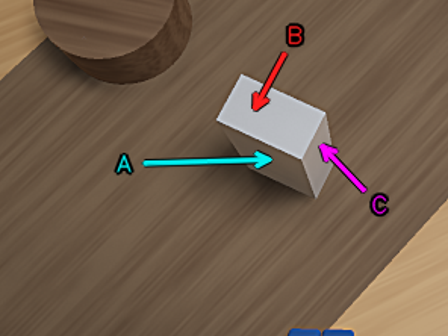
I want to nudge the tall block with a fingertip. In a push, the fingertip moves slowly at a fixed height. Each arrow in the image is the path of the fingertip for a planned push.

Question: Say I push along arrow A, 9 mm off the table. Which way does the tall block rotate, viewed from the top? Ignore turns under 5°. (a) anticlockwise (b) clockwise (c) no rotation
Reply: c
